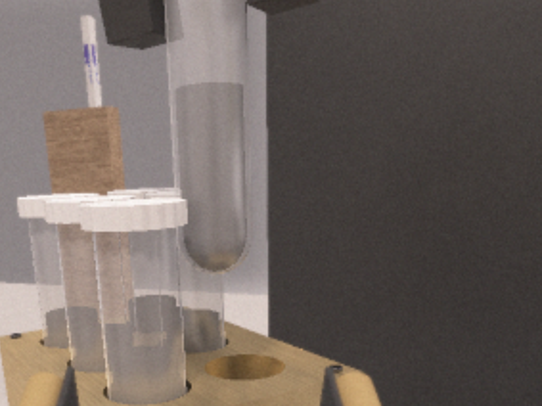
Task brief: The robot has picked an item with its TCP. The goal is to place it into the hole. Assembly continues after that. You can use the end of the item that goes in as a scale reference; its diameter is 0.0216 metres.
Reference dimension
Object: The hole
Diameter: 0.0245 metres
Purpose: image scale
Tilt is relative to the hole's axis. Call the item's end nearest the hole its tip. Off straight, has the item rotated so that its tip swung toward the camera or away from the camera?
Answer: Toward the camera
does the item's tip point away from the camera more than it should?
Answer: no
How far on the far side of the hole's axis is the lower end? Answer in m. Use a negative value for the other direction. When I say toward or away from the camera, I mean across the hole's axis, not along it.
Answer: 0.0030
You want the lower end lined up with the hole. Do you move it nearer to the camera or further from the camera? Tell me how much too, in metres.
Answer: nearer, 0.0030 m
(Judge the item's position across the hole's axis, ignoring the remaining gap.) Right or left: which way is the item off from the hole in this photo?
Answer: It's off to the left.
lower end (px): (216, 273)
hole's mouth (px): (244, 366)
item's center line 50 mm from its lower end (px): (208, 87)
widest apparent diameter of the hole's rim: 82 px
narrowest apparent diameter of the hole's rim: 26 px
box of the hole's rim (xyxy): [204, 354, 285, 380]
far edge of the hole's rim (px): (243, 354)
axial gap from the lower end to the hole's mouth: 0.0278 m
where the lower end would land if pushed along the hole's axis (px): (219, 364)
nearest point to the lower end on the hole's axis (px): (242, 274)
